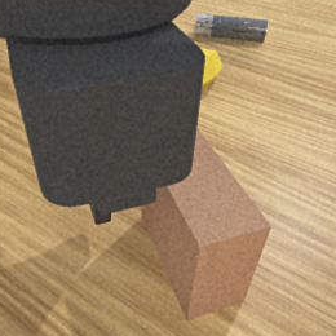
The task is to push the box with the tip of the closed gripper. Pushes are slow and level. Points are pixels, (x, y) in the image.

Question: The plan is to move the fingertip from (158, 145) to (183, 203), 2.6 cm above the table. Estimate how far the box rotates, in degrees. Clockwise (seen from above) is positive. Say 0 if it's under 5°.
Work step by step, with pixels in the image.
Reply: In the image, it goes mostly down.
The center of mass is at (192, 220).
The push's line passes through the center of mass.
Pushing down, through the center of mass, slides it with almost no turn.
Answer: 0
